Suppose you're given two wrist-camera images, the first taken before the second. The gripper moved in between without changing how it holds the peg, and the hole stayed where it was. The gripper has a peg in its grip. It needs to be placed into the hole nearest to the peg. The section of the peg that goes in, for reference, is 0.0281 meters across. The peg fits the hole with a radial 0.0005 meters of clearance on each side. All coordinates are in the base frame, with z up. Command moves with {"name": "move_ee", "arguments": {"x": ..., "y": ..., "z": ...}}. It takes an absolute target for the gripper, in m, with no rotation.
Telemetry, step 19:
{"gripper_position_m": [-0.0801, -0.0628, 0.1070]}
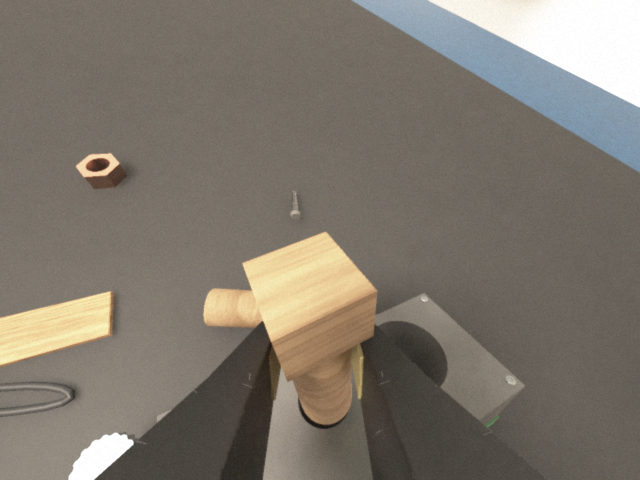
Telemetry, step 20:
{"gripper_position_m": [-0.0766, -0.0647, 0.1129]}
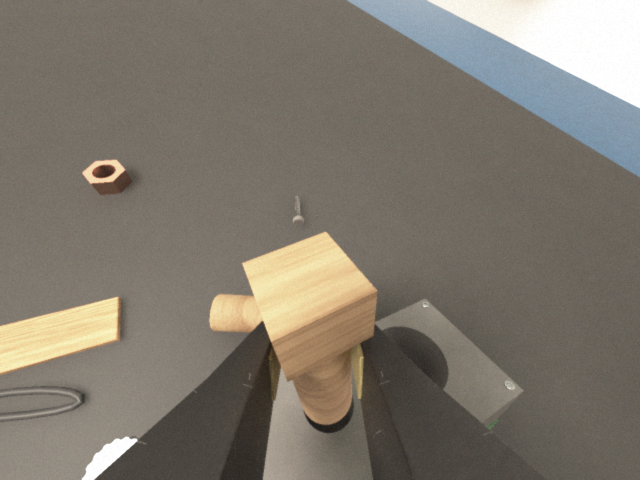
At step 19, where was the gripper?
[-0.0801, -0.0628, 0.1070]
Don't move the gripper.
{"name": "move_ee", "arguments": {"x": -0.0766, "y": -0.0647, "z": 0.1129}}
